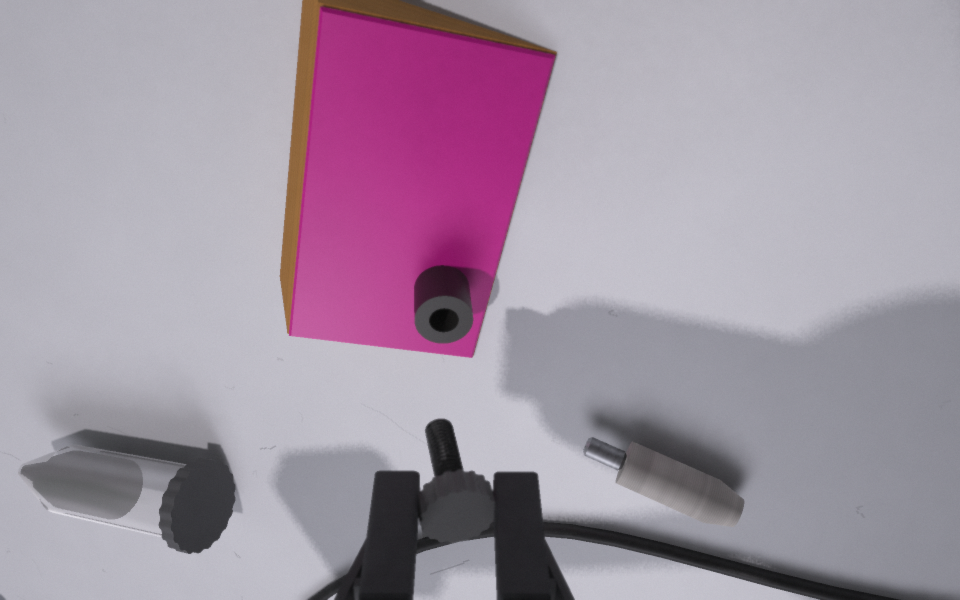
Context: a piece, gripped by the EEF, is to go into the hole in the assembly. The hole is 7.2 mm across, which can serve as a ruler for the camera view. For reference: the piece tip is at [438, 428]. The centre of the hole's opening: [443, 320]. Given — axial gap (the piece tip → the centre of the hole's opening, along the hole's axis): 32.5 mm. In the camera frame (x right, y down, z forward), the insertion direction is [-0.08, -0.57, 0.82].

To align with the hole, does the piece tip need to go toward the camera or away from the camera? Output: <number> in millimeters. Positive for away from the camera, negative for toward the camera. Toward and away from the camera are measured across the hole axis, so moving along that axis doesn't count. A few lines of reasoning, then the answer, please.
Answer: Tip at [438, 428], hole at [443, 320]
Gap along the axis ≈ 32.5 mm
Pushed straight in, it lands at [434, 333]
Its miss has a component of 12.1 px away from the camera
Scale that way ≈ 3.3 px/mm
Offset = 12.1 / 3.3 = 3.7 mm
Final answer: -3.7
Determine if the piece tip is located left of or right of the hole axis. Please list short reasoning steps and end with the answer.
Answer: Tip at [438, 428], hole at [443, 320]
Gap along the axis ≈ 32.5 mm
Pushed straight in, it lands at [434, 333]
Its miss has a component of 10.7 px left
Scale that way ≈ 4.13 px/mm
Offset = 10.7 / 4.13 = 2.6 mm
Final answer: left
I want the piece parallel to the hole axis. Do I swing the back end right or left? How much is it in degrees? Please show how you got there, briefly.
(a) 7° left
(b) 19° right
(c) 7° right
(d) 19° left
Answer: Tip at [438, 428]
20 mm back along its center line: [455, 503]
If it were straight, that would be at [442, 505]
The difference has a component of 13.4 px right
At about 5.41 px/mm, that's 13.4 / 5.41 = 2.5 mm
Its back end leans asin(2.5 / 20) = 7° that way, so its tip points left
Final answer: a
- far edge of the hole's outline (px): [444, 332]
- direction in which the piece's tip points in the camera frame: [-0.20, -0.56, 0.80]
